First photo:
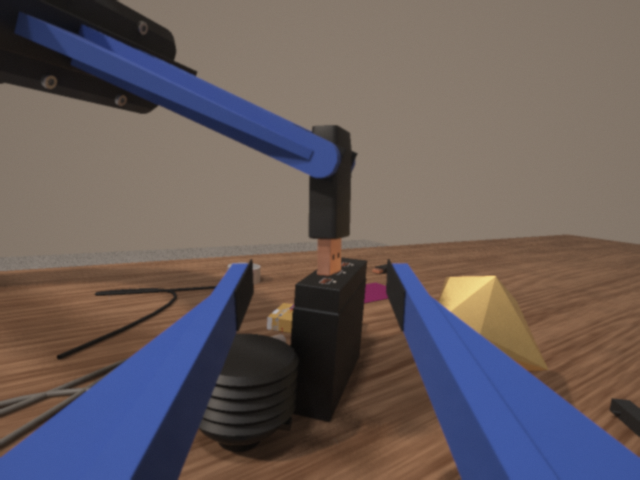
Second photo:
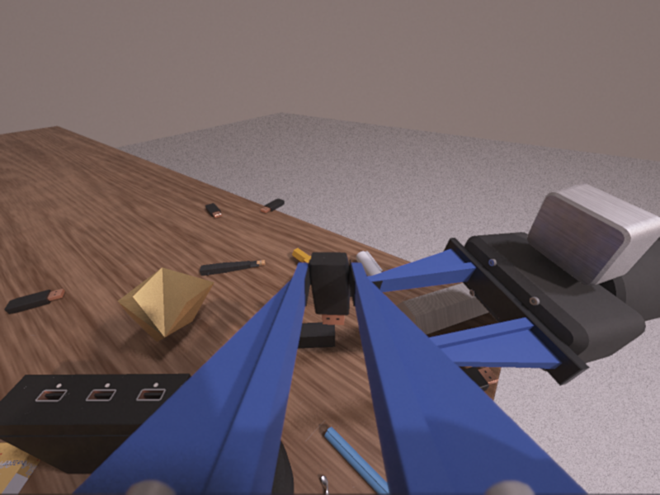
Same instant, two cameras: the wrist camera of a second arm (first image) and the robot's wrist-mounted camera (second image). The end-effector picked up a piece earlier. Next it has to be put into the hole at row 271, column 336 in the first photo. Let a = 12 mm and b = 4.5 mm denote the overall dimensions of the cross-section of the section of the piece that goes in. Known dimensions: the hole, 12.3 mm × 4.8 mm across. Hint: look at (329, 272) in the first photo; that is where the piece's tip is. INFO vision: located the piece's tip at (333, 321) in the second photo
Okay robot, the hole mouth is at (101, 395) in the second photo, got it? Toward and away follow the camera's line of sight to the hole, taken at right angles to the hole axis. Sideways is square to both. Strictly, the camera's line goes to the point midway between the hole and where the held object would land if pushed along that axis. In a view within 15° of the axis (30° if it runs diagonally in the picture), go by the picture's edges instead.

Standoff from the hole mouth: 29.0 mm
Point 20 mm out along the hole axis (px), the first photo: (338, 242)
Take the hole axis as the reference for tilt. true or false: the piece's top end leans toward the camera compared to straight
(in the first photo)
false
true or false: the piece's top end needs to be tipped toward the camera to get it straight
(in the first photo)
true
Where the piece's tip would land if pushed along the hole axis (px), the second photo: (334, 351)
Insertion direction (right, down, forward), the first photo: [-0.07, 0.99, 0.15]
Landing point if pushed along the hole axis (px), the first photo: (323, 353)
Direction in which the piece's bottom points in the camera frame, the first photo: [-0.02, 1.00, 0.09]
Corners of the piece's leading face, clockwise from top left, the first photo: (316, 274), (328, 269), (341, 270), (329, 275)
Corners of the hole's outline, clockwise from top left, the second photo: (93, 390), (115, 390), (109, 399), (86, 399)
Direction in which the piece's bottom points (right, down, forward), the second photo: [0.06, 0.76, 0.64]
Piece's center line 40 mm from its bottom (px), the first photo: (331, 153)
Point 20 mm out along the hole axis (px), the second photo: (80, 376)
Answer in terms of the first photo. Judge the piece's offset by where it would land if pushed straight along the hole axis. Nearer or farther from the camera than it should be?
nearer
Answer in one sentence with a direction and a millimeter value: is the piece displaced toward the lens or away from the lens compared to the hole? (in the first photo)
It is displaced 130.7 mm toward the lens.
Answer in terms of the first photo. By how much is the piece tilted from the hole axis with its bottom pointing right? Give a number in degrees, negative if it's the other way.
3
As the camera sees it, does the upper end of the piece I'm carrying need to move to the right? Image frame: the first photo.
Yes
